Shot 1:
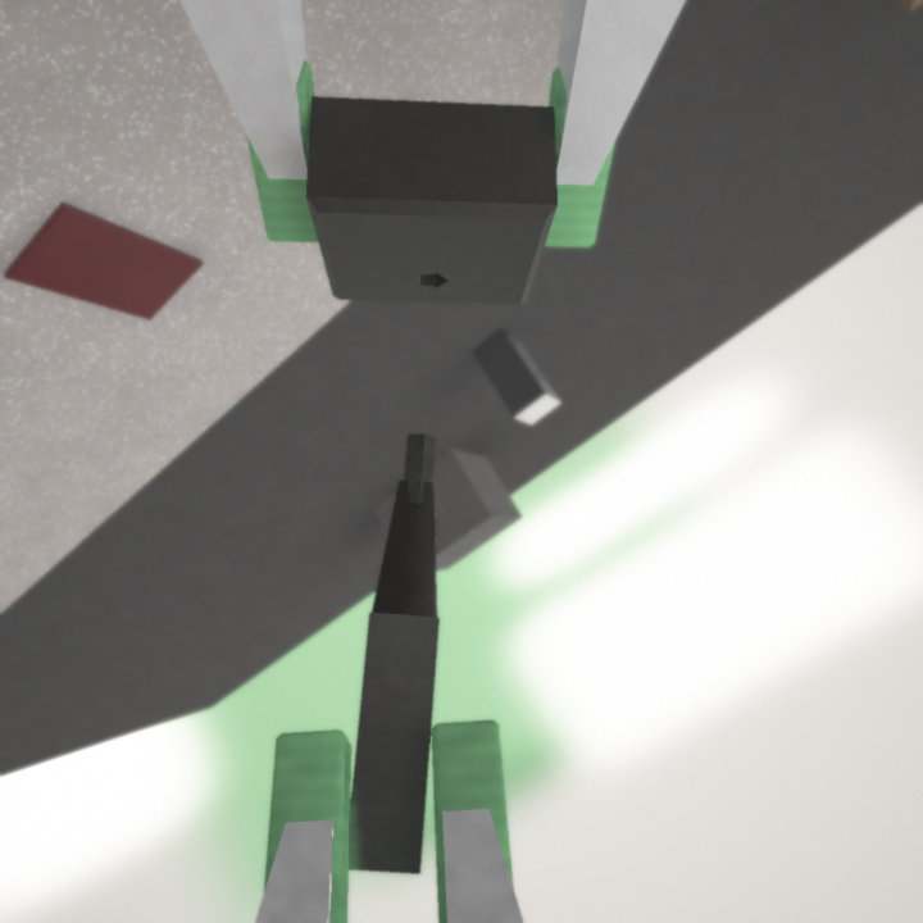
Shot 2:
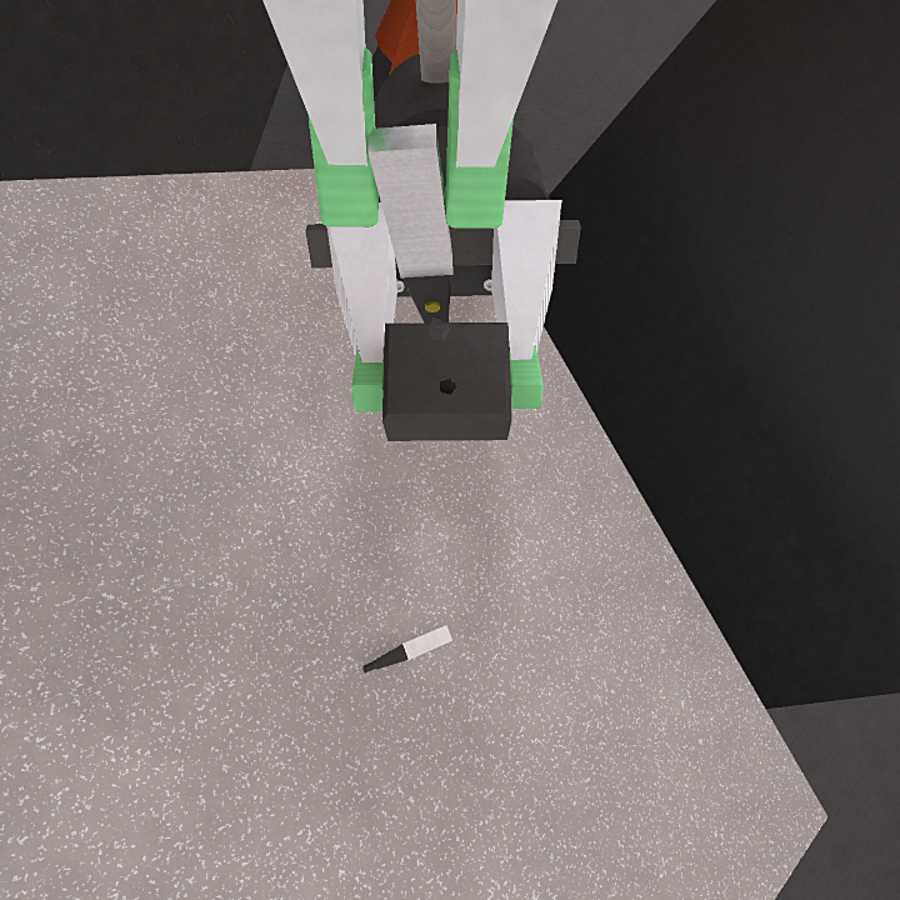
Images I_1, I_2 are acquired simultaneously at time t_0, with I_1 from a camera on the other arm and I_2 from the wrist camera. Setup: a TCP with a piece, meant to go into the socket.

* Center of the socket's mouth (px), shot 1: (432, 280)
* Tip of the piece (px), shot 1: (420, 436)
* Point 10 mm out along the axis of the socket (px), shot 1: (431, 342)
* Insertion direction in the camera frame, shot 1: [0.00, -0.97, 0.23]
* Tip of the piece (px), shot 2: (439, 333)
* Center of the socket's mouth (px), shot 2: (447, 386)
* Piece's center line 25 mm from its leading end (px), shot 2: (426, 266)
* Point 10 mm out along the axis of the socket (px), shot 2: (446, 368)
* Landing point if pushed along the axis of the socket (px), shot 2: (441, 381)
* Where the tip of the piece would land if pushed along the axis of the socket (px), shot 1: (422, 276)
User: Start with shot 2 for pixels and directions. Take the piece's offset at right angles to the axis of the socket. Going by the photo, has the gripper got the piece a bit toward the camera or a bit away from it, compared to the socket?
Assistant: A bit away from the camera, 1 mm.
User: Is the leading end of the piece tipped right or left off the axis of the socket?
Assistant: Right
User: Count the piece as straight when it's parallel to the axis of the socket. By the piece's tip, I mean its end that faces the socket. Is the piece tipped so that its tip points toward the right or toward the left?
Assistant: Its tip points toward the right.
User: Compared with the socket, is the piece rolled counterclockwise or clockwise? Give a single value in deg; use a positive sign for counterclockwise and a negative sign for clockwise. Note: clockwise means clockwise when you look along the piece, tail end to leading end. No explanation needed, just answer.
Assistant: 1
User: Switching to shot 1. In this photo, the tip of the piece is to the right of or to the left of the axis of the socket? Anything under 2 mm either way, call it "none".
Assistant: none
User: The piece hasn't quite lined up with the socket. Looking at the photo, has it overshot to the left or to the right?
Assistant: It has overshot to the left.
